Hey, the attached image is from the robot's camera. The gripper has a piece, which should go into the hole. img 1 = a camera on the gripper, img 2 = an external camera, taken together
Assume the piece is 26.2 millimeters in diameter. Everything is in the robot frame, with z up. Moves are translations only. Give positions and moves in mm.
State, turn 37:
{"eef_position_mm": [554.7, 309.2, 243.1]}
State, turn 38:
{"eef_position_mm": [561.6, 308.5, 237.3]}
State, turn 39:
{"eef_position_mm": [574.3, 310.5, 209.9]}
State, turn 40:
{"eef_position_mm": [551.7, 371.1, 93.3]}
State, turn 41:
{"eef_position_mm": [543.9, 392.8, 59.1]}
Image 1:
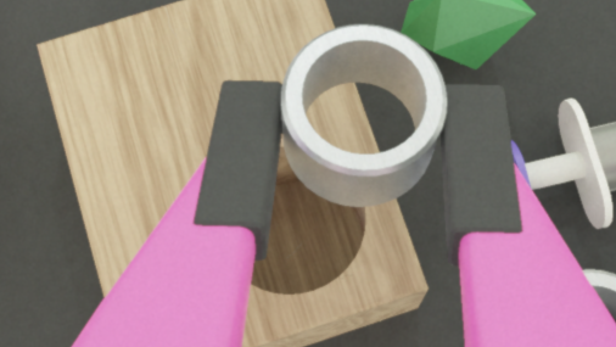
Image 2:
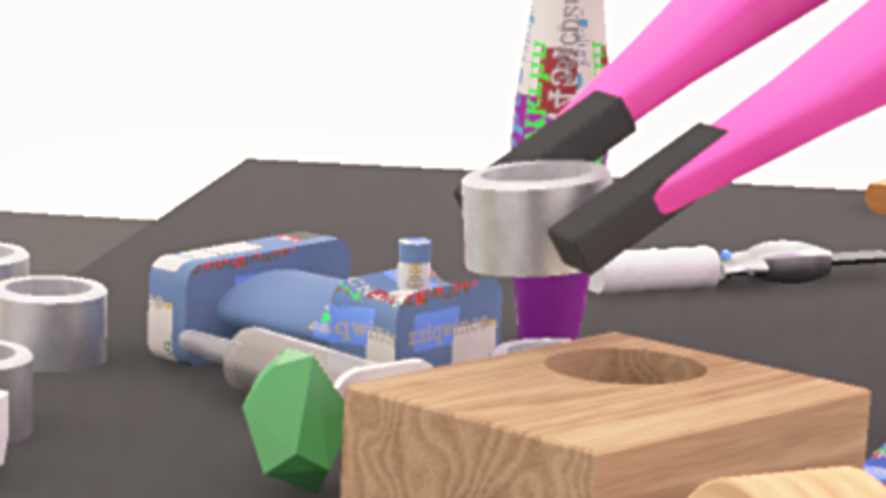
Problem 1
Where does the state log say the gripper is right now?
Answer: [543.9, 392.8, 59.1]
